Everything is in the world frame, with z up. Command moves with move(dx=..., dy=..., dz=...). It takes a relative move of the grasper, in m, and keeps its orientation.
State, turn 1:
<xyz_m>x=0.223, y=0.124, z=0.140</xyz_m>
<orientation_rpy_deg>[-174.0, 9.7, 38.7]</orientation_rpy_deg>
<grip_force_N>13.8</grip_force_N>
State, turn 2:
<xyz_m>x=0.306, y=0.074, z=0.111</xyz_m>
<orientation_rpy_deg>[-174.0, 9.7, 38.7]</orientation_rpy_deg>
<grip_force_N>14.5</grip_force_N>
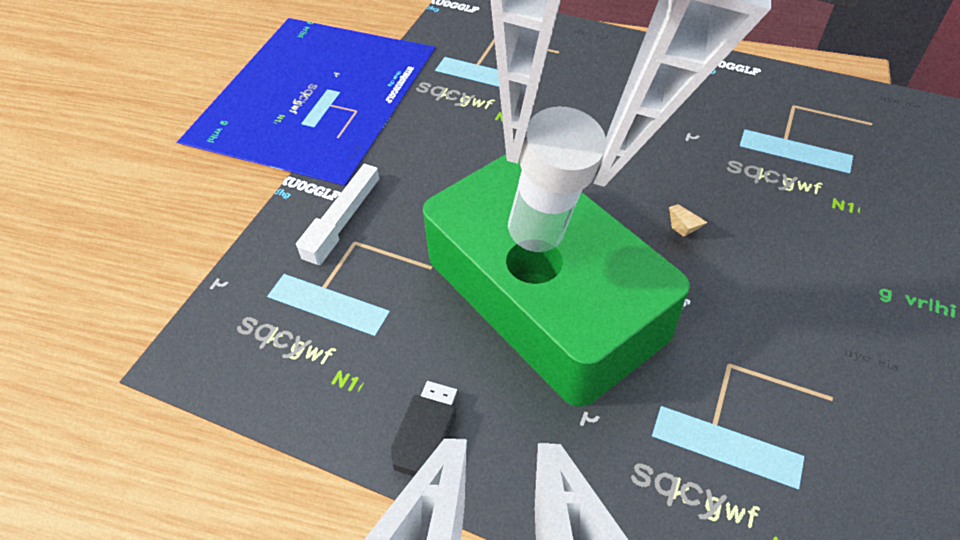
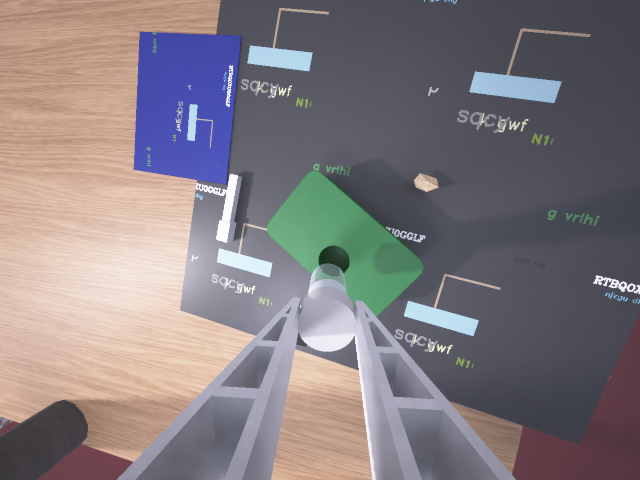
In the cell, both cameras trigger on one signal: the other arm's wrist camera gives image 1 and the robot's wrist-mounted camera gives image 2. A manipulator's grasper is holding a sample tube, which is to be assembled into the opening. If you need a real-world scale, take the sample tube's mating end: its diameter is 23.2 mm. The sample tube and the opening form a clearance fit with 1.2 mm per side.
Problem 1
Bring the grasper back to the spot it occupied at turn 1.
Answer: move(dx=-0.083, dy=0.050, dz=0.029)
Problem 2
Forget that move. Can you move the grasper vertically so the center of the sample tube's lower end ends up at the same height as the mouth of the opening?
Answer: move(dx=0.000, dy=0.000, dz=-0.029)
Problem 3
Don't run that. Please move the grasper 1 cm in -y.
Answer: move(dx=0.000, dy=-0.010, dz=0.000)
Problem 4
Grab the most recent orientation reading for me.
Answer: [-174.0, 9.7, 38.7]
